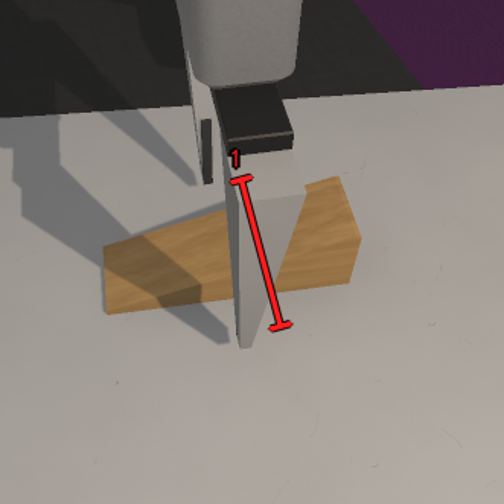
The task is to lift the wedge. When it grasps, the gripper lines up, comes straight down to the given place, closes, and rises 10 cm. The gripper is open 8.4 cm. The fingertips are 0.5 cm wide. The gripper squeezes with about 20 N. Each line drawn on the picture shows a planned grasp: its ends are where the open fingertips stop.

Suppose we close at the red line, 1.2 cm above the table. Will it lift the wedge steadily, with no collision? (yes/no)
yes
